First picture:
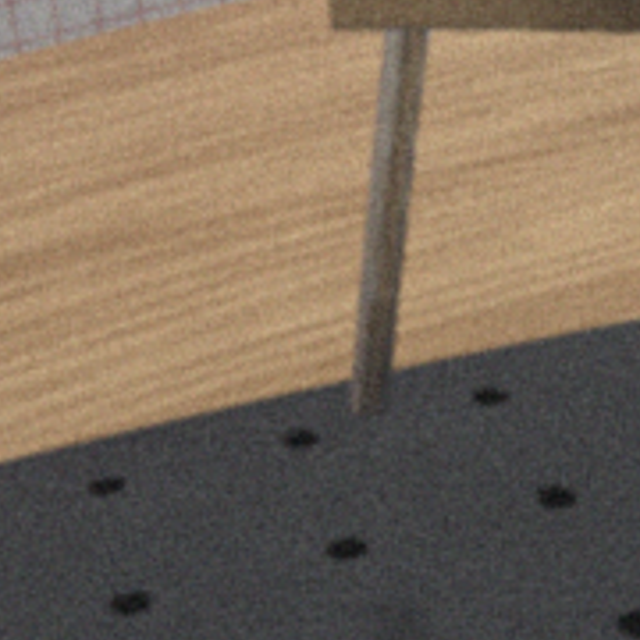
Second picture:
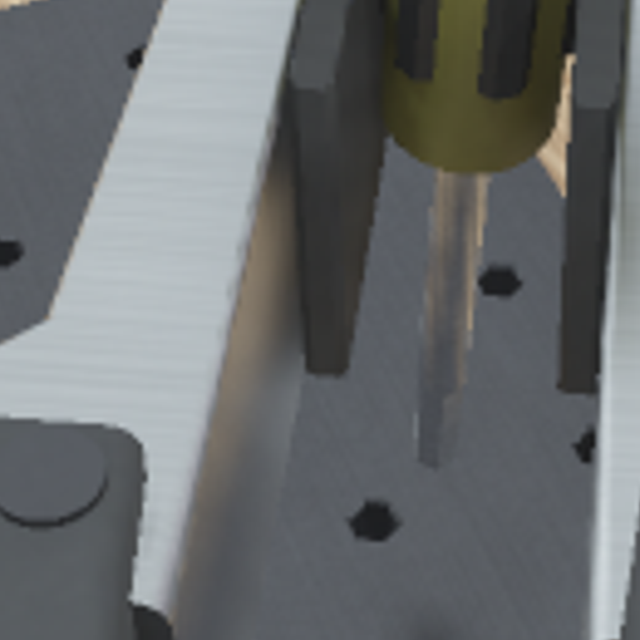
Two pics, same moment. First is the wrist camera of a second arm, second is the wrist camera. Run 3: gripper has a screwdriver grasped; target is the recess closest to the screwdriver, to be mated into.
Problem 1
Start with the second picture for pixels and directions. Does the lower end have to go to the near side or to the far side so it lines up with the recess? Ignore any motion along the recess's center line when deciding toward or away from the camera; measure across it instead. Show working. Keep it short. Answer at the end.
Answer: The second picture: lower end at [433, 451], recess at [373, 520]
The first picture: lower end at [369, 408], recess at [347, 546]
Let g be the gap along the axis, d the offset away from the second picture's camera, and s the offset to the right in the second picture
s ≈ 4.3 mm
In the second picture it looks 4.5 mm out along the axis: 0.61 g + 0.79 d - 0.02 s = 4.5
In the first picture it looks 3.3 mm across the axis (right is positive): -0.98 d + 0.21 s = 3.3
Solving: g = 10.7 mm, d = -2.4 mm
=> Far side
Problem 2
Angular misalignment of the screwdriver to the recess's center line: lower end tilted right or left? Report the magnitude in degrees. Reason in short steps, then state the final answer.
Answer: Lower end at [433, 451]
30 mm back along its center line: [459, 199]
If it were straight, that would be at [431, 136]
The difference has a component of 25.5 px right
At about 16.5 px/mm, that's 25.5 / 16.5 = 1.5 mm
Its back end leans asin(1.5 / 30) = 3° that way, so its lower end points left
=> Left, 3°
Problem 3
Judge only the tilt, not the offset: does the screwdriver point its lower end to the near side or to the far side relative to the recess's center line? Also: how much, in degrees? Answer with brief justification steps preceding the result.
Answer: If it were straight, the screwdriver would be seen about 39° from end-on
It's seen about 30° from end-on
Its back end leans 39 - 30 = 9° to the near side, so its lower end points to the far side
=> Far side, 9°
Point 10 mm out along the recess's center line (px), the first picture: [333, 445]
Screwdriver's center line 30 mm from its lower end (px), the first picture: [405, 48]
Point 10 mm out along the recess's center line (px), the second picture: [371, 431]
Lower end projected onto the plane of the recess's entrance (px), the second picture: [434, 545]
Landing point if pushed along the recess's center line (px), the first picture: [381, 515]
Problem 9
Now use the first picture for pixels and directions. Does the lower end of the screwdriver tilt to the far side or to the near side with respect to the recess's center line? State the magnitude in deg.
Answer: Near side, 1°
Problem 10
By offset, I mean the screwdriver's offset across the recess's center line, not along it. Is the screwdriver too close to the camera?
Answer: No.
